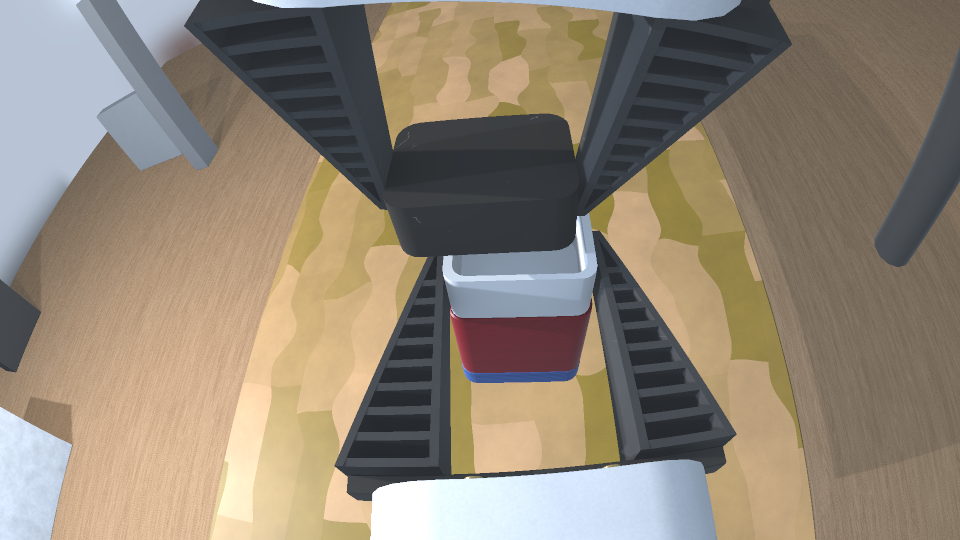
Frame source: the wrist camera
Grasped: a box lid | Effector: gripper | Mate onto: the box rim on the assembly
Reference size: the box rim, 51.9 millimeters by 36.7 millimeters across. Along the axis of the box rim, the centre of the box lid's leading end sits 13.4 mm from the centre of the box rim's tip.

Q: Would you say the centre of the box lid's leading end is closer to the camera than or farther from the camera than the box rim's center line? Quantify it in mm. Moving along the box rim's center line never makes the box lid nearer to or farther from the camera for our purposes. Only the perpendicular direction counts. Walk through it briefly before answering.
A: Leading end at (487, 206), box rim at (519, 237)
Gap along the axis ≈ 13.4 mm
Pushed straight on, it lands at (490, 233)
Its miss has a component of 5.5 px farther from the camera
Scale that way ≈ 2.16 px/mm
Offset = 5.5 / 2.16 = 2.5 mm
Final answer: Farther, 2.5 mm

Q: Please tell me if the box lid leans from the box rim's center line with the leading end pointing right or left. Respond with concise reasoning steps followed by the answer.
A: Leading end at (487, 206)
20 mm back along its center line: (480, 160)
If it were straight, that would be at (483, 160)
The difference has a component of 2.2 px left
At about 3.33 px/mm, that's 2.2 / 3.33 = 0.7 mm
Its tail end leans asin(0.7 / 20) = 2° that way, so its leading end points right
Final answer: Right

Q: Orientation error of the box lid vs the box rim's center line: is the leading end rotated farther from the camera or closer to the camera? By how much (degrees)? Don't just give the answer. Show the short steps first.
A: Leading end at (487, 206)
20 mm back along its center line: (480, 160)
If it were straight, that would be at (483, 160)
The difference has a component of 0.3 px farther from the camera
At about 2.12 px/mm, that's 0.3 / 2.12 = 0.1 mm
Its tail end leans asin(0.1 / 20) = 0° that way
Final answer: 0°

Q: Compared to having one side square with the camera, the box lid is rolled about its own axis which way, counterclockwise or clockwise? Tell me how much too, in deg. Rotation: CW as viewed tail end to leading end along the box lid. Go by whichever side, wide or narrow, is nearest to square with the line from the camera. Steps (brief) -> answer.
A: Across its leading end, its midline runs from (405, 212) to (571, 202)
Square to the camera, that would run from (405, 219) to (570, 196)
So it's rolled about 7° clockwise
Final answer: Clockwise, 7°
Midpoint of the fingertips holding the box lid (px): (483, 191)
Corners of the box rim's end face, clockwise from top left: (448, 202), (586, 198), (599, 278), (441, 282)
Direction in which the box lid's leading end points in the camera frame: [0.11, 0.59, 0.80]
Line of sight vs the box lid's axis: 45°
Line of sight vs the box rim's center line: 41°
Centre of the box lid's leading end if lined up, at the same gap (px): (518, 210)
